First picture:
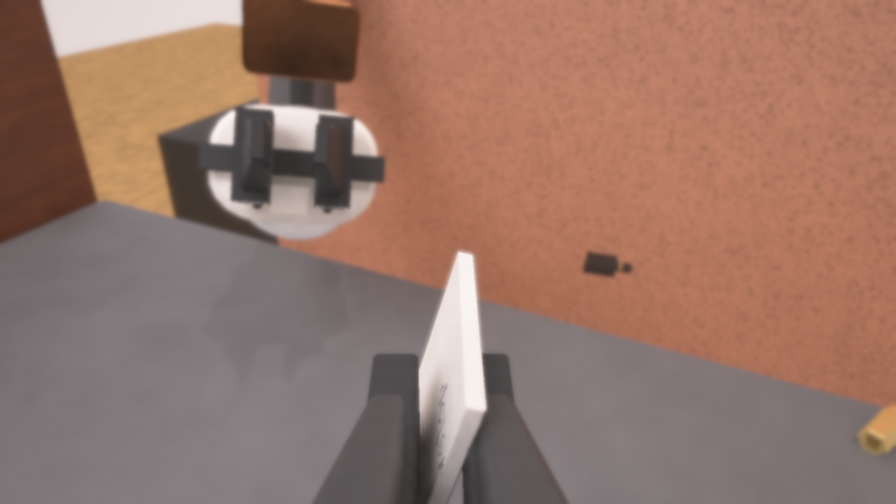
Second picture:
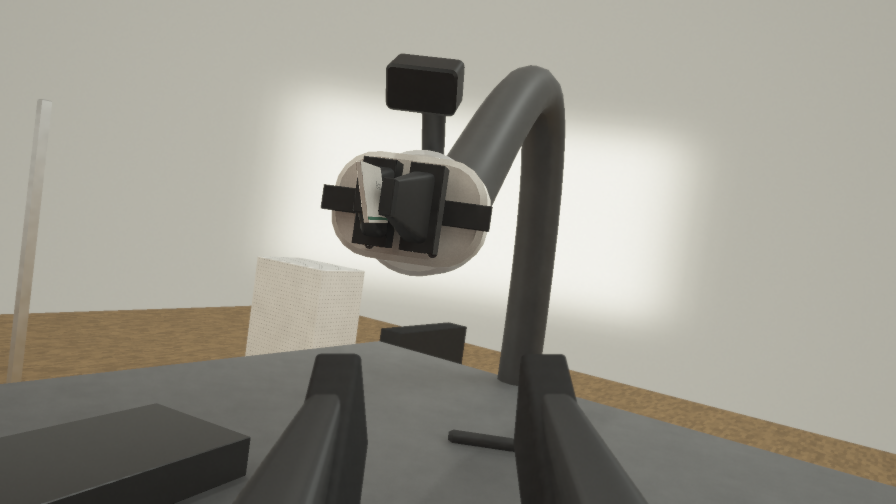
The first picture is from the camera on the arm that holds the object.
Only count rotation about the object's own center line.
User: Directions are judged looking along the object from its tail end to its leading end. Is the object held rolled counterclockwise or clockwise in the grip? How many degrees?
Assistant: Clockwise, 15°
